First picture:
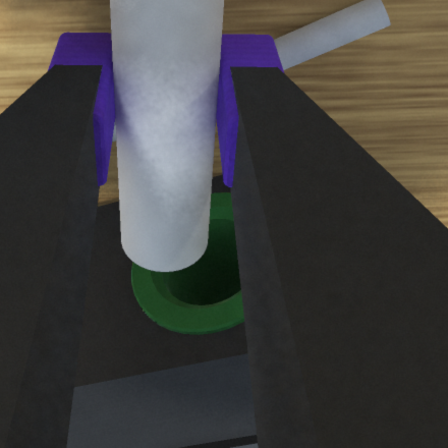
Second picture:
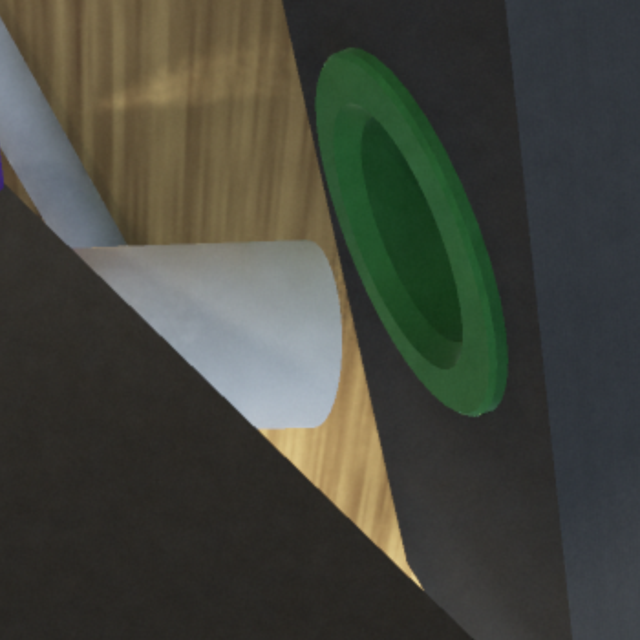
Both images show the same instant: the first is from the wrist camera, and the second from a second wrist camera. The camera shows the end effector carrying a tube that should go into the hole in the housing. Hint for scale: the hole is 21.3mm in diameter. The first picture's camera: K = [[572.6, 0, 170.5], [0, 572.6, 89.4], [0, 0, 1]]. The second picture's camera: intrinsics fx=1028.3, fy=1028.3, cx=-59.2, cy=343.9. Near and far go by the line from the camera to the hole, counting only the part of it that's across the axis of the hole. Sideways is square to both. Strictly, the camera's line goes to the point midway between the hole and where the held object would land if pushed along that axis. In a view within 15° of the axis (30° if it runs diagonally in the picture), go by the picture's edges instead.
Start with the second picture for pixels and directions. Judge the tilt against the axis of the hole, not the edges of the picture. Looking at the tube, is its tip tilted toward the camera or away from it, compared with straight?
away
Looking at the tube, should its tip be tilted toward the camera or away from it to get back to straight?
toward
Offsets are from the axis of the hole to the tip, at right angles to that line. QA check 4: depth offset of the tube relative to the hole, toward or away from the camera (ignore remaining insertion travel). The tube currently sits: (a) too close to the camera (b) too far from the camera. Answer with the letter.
b
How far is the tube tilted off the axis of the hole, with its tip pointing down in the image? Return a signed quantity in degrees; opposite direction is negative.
+18
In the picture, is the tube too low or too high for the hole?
It's too low in the picture.
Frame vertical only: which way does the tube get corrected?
Toward the top
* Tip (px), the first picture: x=164, y=236
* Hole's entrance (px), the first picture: x=206, y=253
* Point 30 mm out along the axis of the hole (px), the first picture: x=157, y=152
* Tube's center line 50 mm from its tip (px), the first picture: x=166, y=5
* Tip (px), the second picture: x=307, y=333
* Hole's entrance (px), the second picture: x=392, y=237
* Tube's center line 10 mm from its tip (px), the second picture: x=198, y=337
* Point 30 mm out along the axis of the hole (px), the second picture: x=73, y=354
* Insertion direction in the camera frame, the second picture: [0.92, -0.35, -0.16]
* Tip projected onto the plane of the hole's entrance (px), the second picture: x=408, y=297
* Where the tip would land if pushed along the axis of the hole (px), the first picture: x=179, y=264
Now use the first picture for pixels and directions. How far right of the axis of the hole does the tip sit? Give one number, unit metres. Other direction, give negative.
-0.006
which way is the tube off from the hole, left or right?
left
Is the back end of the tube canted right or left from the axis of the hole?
Right
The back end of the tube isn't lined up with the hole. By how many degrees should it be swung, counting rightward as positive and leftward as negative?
-20°
